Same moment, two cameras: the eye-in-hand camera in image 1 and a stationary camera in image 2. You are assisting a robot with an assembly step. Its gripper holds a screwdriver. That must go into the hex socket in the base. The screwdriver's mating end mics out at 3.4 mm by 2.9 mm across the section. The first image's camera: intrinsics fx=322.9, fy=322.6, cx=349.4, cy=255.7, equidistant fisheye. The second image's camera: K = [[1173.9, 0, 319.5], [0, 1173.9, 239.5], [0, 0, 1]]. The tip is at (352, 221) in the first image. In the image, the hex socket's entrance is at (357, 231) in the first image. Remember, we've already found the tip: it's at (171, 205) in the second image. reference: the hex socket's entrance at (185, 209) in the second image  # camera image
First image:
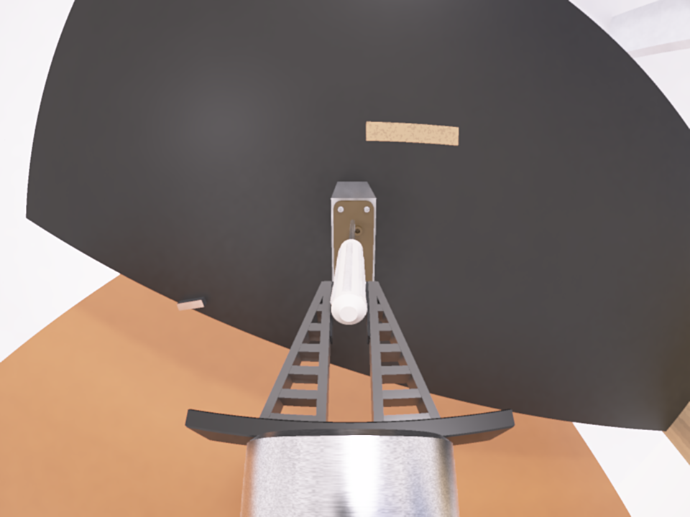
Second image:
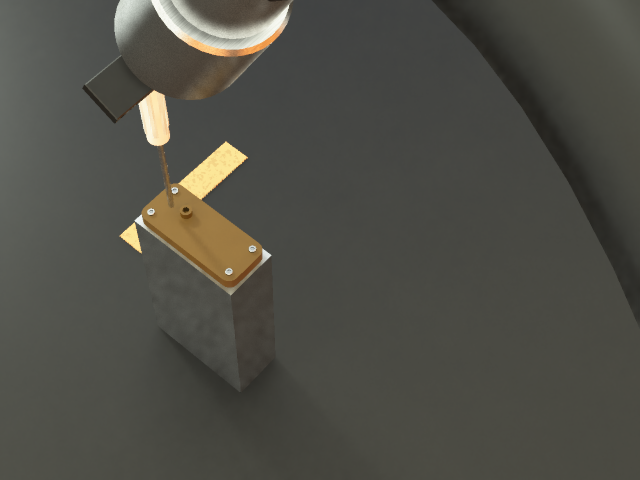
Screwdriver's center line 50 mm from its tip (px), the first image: (351, 241)
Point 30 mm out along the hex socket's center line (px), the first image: (358, 242)
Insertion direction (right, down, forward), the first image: [0.00, -0.32, 0.95]
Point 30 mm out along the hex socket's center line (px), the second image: (181, 179)
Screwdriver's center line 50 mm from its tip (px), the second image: (161, 154)
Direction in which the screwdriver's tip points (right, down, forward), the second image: [-0.01, 0.50, 0.86]
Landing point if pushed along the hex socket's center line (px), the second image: (171, 206)
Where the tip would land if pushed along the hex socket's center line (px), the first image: (352, 221)
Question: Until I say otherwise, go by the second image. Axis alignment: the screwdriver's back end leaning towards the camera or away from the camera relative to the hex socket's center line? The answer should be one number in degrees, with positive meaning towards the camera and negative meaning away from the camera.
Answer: 1
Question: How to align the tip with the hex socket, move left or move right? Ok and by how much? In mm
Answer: Right, 7 mm
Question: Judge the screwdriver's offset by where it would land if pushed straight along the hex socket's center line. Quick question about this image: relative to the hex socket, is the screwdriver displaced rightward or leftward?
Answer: It's displaced leftward.
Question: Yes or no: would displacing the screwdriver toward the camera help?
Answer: Yes
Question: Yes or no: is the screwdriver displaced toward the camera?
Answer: No
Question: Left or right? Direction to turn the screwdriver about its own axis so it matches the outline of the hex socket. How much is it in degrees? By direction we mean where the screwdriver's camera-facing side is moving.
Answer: Can't tell exactly from this view: probably between 23 degrees left and 23 degrees right. A closer look or another angle would help.
